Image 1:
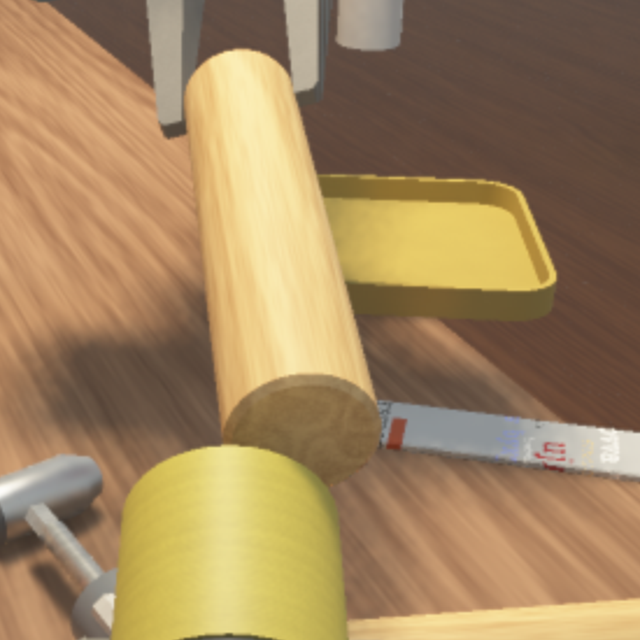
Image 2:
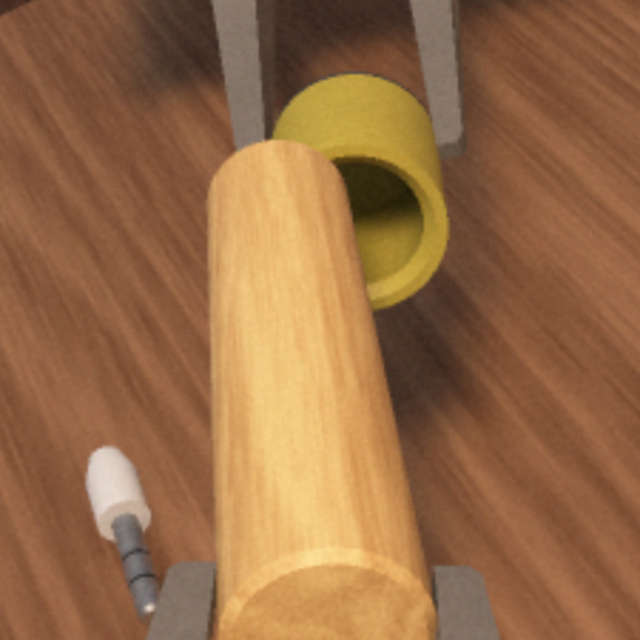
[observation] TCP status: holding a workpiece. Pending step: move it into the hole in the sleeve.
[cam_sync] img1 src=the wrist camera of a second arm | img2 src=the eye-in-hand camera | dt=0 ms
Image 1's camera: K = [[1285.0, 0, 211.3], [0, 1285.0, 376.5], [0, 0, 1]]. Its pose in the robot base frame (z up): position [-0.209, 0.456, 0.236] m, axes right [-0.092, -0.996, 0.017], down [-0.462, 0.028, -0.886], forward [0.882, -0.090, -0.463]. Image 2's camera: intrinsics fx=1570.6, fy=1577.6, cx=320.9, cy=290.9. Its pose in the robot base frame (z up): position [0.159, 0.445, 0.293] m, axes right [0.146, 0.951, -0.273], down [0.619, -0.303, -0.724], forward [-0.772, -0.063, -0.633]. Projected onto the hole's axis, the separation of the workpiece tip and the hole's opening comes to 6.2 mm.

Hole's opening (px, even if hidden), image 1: (230, 524)
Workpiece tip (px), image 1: (303, 440)
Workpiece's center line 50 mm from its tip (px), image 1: (267, 251)
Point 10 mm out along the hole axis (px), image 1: (230, 476)
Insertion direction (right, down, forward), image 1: [-0.01, 0.65, -0.76]
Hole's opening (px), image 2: (355, 230)
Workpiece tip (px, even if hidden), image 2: (277, 202)
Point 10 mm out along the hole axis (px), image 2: (355, 257)
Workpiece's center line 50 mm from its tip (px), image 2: (295, 358)
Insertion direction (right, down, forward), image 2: [0.01, -0.47, 0.88]
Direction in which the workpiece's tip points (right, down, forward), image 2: [-0.07, -0.47, 0.88]
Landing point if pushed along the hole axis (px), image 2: (278, 187)
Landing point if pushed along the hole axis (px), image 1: (305, 471)
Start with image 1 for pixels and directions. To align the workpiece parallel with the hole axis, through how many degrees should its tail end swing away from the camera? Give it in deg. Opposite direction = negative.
-1
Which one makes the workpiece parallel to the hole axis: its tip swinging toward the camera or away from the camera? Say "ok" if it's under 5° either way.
ok
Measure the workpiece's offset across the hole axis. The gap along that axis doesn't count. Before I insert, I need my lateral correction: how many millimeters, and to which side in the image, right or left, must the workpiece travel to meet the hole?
10.9 mm, left
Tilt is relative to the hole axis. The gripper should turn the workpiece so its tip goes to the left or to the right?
So the tip goes to the left.
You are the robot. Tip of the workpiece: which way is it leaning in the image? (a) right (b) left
a
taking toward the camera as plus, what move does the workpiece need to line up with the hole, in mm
-10.6 mm
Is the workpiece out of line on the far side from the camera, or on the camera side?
On the camera side, 10.6 mm.
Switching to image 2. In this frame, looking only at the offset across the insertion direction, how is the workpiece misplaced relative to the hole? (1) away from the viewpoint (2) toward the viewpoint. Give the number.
2
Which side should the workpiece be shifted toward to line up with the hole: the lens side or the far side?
the far side
